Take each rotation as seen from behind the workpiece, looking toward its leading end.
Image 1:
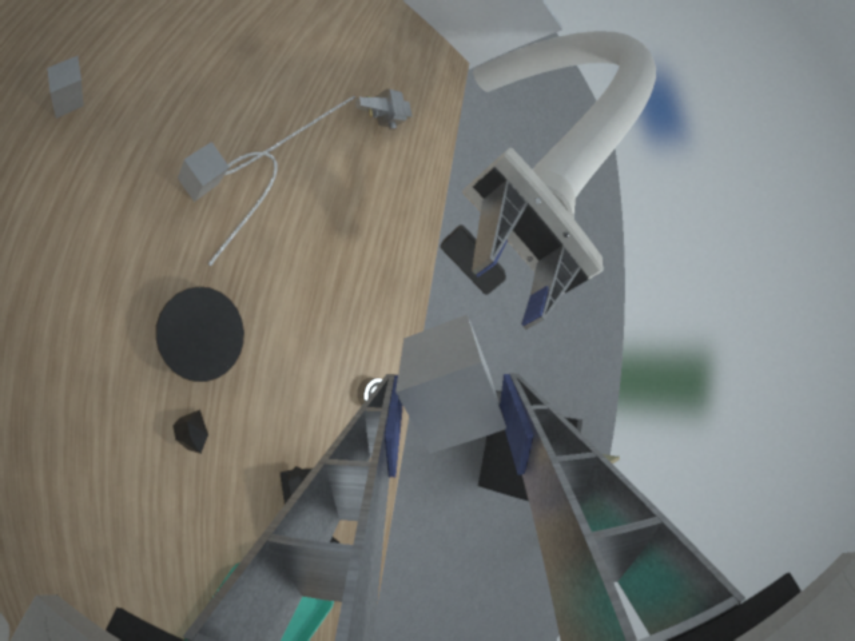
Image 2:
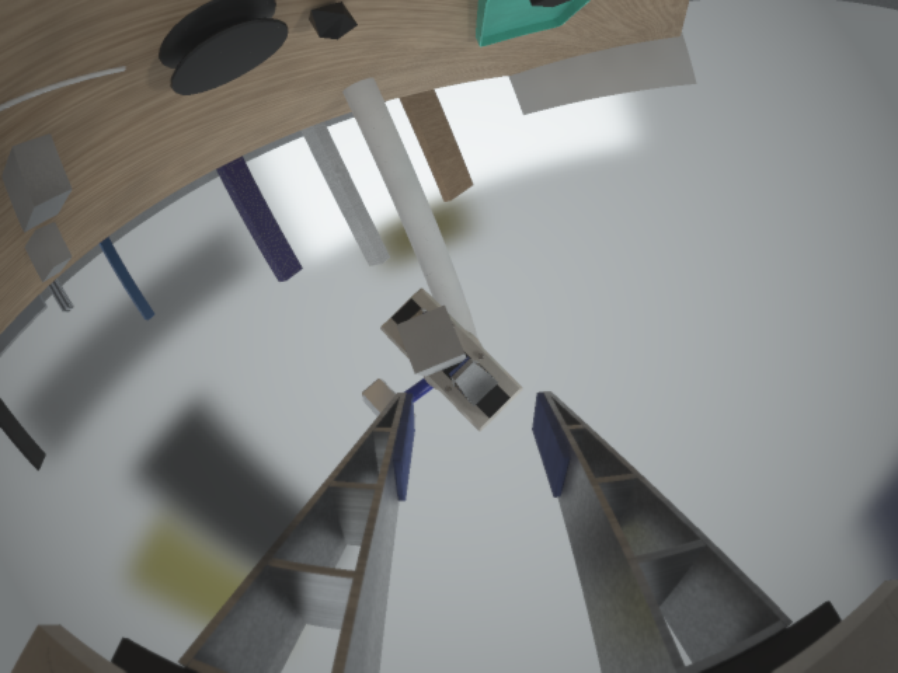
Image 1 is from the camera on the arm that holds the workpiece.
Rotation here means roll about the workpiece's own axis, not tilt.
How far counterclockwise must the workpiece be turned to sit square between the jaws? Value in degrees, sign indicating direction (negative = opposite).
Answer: -22

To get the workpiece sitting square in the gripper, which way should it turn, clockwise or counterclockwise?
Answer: clockwise
